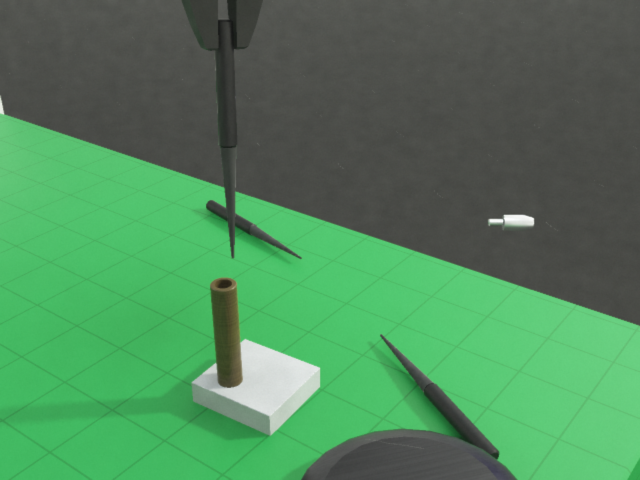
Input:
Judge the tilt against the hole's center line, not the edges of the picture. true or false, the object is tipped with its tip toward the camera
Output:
true
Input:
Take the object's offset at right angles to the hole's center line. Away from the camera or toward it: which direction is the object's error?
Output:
Away from the camera.
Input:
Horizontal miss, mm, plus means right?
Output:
5.5 mm
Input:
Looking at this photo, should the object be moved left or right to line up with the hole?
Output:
It should be moved left.
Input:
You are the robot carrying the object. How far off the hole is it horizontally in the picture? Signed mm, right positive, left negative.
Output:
+5.5 mm
